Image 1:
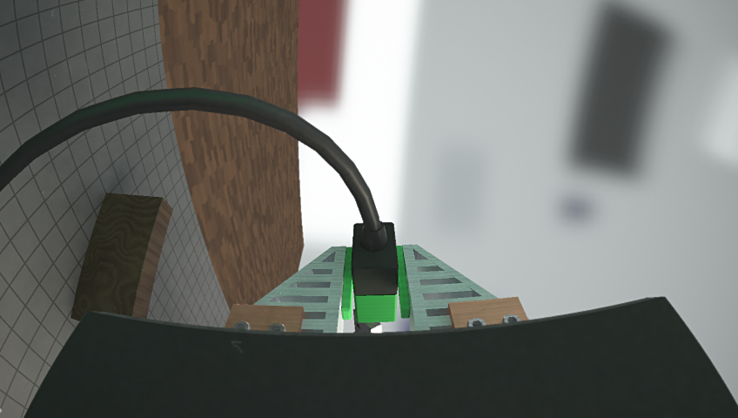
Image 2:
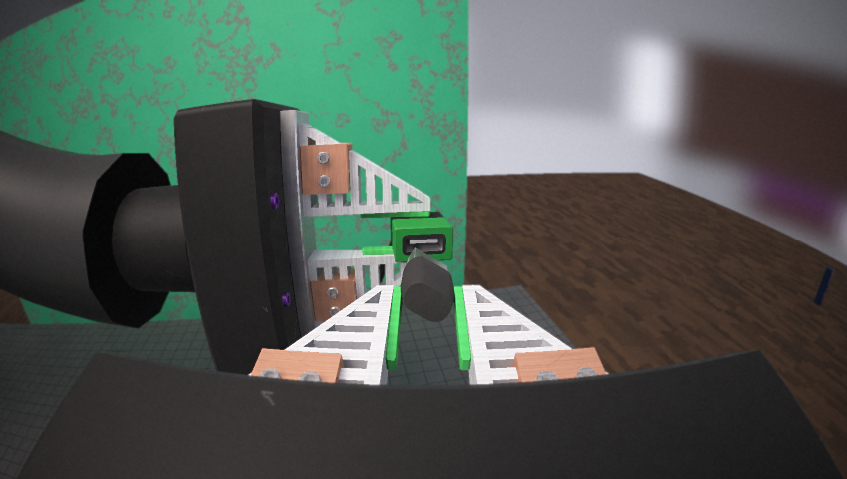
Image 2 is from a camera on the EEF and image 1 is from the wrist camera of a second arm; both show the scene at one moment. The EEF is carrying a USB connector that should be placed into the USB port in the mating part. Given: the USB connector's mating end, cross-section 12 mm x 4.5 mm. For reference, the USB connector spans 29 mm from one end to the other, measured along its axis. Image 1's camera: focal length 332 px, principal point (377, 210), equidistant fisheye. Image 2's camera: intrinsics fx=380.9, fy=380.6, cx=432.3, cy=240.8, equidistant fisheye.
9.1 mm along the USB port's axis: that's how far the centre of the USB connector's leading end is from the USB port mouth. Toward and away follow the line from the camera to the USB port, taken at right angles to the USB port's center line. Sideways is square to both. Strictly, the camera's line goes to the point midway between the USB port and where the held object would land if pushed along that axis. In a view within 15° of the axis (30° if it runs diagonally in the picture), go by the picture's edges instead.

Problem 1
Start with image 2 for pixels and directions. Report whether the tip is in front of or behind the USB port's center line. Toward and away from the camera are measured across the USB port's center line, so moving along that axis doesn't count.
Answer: Behind
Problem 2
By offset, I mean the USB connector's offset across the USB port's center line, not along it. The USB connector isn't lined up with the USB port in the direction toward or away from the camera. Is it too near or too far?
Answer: Too far
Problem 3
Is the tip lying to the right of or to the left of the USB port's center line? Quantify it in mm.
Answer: Left, 1.5 mm
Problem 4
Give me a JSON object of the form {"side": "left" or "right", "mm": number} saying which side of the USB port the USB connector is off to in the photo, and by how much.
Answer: {"side": "left", "mm": 1.5}
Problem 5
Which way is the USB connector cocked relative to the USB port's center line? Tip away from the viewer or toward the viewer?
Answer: Away
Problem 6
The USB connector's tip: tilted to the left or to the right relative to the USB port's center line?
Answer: Right
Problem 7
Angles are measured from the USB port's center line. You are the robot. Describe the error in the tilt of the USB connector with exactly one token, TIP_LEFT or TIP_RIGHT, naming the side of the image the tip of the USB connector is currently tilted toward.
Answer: TIP_RIGHT
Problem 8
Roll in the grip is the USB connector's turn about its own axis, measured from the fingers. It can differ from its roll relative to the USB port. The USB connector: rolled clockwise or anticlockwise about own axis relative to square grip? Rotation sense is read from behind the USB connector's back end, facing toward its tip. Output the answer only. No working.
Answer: Clockwise
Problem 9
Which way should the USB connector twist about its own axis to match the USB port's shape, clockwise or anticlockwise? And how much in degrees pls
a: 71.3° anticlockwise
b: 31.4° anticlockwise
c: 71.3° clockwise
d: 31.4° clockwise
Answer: b
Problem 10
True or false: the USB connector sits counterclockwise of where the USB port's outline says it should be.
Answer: False.
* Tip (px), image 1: (366, 316)
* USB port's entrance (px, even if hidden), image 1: (375, 298)
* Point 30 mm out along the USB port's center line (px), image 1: (376, 347)
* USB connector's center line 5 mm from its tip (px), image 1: (367, 326)
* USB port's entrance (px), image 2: (424, 244)
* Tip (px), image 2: (427, 262)
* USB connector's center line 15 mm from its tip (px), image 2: (427, 281)
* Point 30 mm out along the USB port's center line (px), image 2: (440, 278)
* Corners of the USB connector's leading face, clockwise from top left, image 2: (414, 247), (447, 266), (440, 278), (407, 259)
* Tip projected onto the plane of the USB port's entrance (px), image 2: (423, 253)
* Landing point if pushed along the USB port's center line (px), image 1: (365, 299)
